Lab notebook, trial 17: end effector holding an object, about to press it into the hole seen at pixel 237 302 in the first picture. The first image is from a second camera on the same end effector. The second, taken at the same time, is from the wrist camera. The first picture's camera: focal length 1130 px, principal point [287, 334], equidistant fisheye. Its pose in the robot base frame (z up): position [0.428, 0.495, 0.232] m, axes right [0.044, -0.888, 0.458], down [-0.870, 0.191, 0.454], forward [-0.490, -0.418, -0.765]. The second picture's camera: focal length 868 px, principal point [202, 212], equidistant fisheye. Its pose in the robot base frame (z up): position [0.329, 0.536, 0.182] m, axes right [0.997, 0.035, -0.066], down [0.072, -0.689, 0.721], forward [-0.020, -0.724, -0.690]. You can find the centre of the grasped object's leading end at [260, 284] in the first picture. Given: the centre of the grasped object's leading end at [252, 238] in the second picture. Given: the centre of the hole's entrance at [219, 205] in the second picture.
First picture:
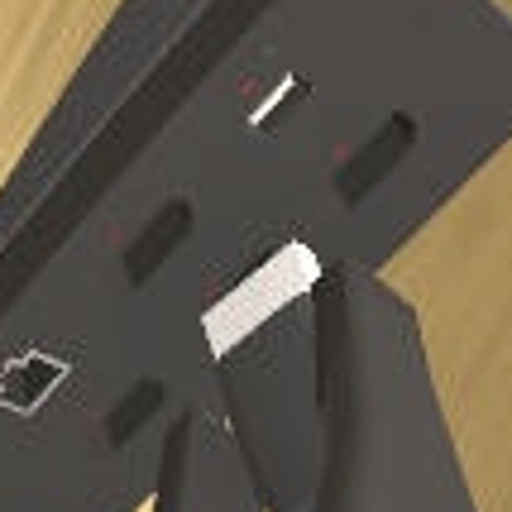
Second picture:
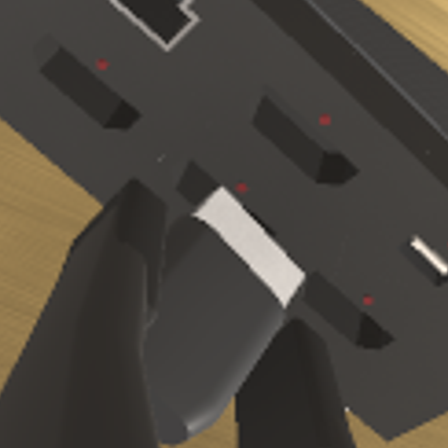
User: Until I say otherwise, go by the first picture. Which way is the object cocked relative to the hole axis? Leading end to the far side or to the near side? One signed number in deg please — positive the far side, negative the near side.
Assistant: -13
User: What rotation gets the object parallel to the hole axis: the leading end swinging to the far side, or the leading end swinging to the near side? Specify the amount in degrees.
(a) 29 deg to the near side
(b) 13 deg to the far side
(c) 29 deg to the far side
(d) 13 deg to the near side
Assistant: b
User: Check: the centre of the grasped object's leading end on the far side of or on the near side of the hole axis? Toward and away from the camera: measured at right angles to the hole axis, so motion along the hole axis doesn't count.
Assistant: near side
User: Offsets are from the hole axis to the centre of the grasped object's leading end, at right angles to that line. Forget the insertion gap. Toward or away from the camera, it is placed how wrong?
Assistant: Too much toward the camera
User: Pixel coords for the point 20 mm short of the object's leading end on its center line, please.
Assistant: [294, 375]
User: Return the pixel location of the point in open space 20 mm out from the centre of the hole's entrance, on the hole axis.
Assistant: [267, 374]
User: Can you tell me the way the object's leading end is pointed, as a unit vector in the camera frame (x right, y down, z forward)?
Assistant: [-0.30, -0.80, 0.52]
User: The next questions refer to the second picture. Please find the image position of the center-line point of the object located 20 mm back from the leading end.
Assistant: [202, 302]
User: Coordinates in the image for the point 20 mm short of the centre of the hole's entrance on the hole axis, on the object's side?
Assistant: [190, 269]
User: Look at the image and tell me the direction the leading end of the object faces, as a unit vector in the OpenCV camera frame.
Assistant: [0.48, -0.55, 0.69]
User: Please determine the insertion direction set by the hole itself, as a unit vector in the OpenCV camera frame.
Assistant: [0.27, -0.57, 0.77]
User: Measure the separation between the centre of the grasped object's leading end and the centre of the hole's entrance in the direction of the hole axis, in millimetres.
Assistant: 5.2
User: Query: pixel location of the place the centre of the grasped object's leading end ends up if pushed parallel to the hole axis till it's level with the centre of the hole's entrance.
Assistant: [258, 222]
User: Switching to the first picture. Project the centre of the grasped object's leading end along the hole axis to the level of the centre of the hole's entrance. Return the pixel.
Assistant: [252, 267]
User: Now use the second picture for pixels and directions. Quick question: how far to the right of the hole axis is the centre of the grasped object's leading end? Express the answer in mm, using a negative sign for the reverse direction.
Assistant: 8.4
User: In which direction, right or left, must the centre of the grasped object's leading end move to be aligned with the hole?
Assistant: left
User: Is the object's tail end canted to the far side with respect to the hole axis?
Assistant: yes
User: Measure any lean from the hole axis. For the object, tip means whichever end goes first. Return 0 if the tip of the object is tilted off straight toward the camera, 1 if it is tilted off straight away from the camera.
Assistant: 0
